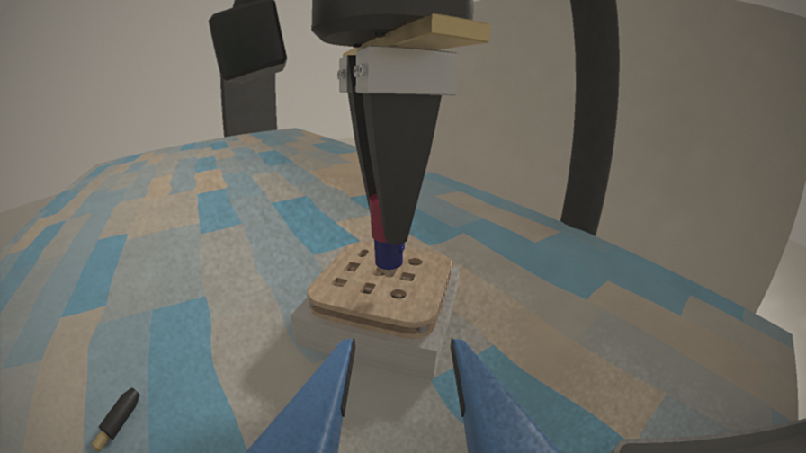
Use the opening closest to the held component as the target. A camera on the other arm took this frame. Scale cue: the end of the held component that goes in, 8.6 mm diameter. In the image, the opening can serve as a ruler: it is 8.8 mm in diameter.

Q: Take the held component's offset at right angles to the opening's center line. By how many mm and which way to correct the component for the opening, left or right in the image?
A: 5 mm right
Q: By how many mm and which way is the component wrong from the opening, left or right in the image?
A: 5 mm left
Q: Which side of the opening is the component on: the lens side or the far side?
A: the far side
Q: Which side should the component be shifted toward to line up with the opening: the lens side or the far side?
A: the lens side
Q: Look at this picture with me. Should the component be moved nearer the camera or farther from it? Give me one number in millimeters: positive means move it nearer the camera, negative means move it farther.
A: +3 mm
